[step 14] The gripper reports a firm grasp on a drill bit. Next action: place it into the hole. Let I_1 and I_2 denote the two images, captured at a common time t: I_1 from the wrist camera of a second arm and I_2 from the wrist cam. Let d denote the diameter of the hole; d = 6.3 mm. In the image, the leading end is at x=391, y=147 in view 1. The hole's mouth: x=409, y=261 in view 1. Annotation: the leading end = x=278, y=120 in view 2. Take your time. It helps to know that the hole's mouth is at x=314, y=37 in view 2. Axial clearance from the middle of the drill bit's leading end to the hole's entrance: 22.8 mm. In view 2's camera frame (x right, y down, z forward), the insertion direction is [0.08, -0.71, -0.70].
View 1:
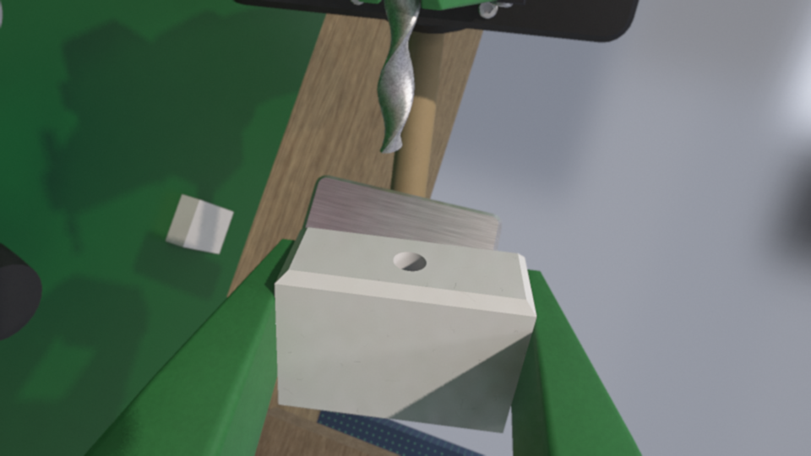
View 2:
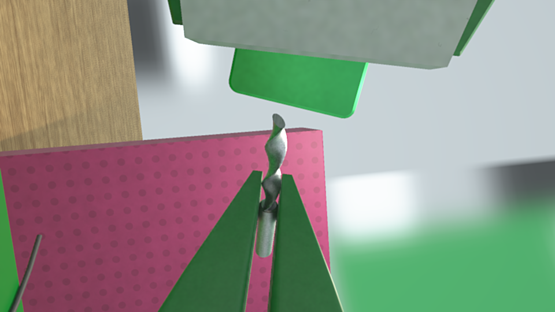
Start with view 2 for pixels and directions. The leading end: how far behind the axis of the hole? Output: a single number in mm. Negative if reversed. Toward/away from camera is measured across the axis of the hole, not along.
1.2

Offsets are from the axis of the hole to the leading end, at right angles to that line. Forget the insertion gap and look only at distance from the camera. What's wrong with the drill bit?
Too far from the camera.

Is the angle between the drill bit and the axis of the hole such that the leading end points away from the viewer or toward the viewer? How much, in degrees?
0°

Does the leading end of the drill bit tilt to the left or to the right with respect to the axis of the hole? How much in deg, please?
Right, 1°

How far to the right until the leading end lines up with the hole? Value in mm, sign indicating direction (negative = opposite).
5.4

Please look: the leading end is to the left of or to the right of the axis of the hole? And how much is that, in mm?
Left, 5.4 mm

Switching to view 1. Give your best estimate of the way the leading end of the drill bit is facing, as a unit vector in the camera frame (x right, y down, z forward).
[-0.08, 0.85, 0.52]

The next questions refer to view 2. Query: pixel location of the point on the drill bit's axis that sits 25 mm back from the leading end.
x=270, y=187

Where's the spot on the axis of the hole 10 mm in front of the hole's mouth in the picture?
x=307, y=81

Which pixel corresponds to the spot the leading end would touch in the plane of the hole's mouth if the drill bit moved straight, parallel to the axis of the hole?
x=287, y=31

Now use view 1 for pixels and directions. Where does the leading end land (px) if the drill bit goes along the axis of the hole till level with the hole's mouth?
x=380, y=261

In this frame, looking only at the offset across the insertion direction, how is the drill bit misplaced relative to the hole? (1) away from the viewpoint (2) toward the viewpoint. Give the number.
2
